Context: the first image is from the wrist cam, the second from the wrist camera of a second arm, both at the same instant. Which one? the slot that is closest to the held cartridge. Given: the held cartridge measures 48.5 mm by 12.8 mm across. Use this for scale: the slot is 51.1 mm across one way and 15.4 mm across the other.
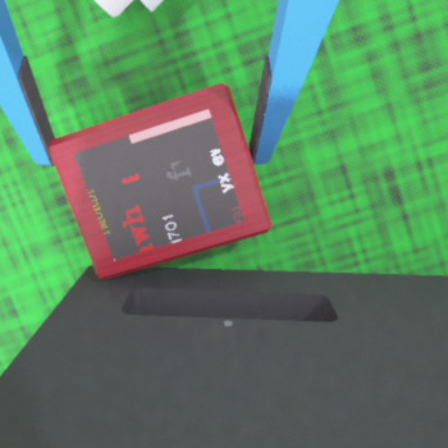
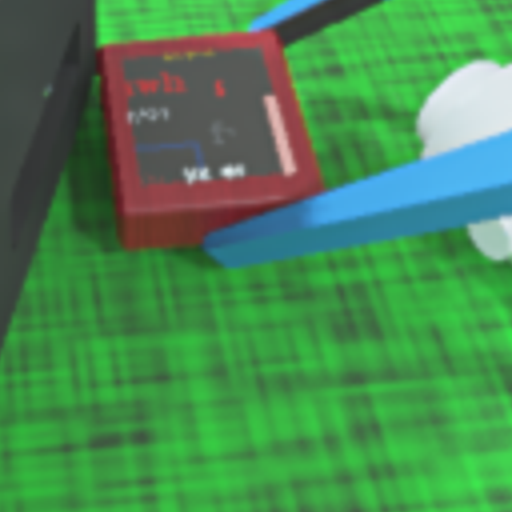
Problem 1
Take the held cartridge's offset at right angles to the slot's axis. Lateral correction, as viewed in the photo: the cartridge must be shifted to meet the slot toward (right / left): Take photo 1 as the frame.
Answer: Right
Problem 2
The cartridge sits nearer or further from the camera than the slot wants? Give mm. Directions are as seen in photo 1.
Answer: Further, 13.6 mm.
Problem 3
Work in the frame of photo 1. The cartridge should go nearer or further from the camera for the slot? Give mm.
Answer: Nearer, 13.6 mm.
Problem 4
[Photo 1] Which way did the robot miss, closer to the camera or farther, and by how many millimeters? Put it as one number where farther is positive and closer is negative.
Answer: +13.6 mm
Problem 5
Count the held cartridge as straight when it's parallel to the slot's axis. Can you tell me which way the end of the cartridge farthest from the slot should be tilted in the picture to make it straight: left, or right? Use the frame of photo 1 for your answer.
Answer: Right
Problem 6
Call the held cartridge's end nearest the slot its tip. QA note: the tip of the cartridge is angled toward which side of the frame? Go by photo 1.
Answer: Right
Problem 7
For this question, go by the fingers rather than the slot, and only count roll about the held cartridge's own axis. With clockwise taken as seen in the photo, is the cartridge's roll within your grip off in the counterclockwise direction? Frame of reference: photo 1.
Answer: No
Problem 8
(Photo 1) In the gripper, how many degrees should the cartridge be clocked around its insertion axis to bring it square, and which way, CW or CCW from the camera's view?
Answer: 5° CCW
